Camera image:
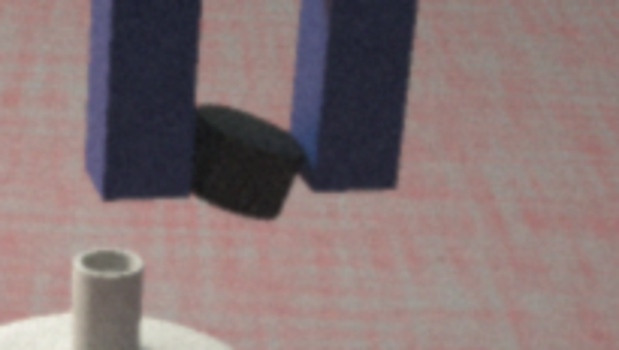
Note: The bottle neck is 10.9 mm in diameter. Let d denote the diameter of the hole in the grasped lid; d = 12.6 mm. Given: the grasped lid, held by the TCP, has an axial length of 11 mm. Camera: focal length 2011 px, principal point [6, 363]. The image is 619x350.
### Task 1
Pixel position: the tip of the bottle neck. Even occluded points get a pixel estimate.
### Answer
[108, 261]
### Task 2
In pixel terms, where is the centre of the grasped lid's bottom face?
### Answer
[224, 193]
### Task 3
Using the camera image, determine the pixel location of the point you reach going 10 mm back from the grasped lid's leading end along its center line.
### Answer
[249, 135]
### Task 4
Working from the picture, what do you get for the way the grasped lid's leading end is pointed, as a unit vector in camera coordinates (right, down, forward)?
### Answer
[-0.34, 0.86, 0.39]
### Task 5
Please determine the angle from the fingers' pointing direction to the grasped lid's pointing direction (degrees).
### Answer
19 deg
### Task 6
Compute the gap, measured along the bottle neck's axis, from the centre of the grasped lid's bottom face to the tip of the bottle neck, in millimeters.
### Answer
9.0 mm
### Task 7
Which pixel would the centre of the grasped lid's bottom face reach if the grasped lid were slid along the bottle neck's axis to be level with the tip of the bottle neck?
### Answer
[220, 246]
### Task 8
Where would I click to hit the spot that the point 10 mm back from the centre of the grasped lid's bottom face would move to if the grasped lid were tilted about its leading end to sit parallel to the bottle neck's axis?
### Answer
[229, 132]
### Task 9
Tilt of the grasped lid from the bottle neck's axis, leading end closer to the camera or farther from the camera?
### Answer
Closer
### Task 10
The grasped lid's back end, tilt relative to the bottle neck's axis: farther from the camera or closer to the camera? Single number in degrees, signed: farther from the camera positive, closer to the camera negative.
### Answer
4
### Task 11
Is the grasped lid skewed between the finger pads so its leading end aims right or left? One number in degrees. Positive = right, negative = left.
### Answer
-19
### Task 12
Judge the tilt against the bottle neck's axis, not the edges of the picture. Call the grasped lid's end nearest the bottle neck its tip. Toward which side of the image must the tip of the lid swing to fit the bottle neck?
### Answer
Right
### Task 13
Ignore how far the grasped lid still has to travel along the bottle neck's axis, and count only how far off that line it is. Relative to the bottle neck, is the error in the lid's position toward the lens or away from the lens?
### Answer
Away from the lens
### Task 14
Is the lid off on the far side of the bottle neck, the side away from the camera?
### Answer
Yes
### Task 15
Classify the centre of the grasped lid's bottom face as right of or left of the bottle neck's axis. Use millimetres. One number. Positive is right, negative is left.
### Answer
17.2
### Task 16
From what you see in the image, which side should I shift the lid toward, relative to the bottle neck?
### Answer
The left
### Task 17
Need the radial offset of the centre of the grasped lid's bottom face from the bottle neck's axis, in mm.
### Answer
19.2 mm
